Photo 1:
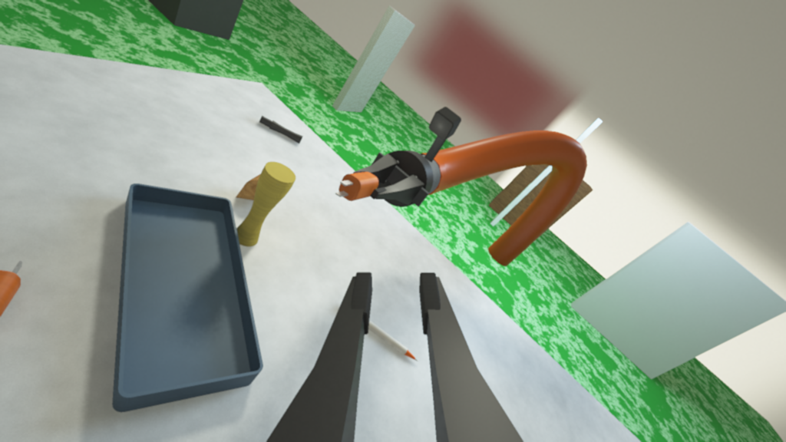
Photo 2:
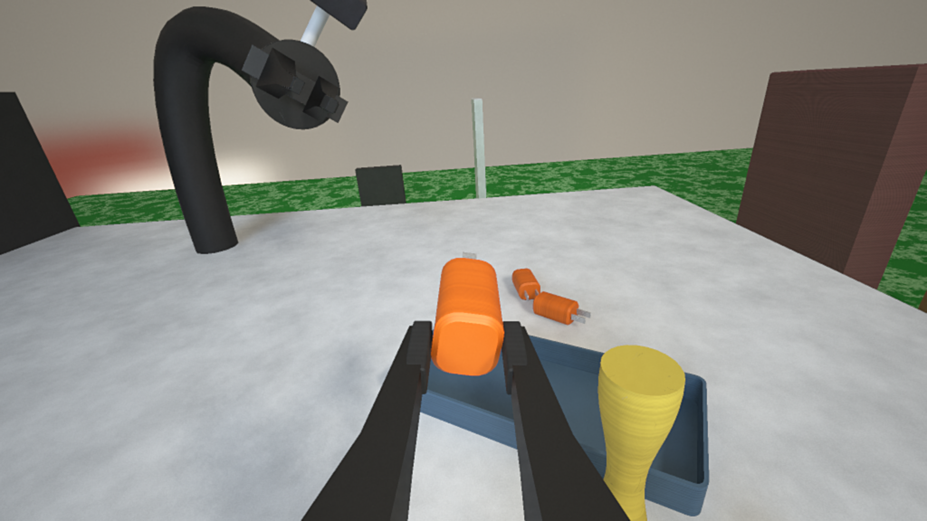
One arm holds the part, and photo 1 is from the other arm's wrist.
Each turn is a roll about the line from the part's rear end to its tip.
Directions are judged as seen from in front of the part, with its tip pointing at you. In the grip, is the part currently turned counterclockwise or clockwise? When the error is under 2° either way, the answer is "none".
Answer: Counterclockwise

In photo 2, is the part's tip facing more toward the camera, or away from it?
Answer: Away
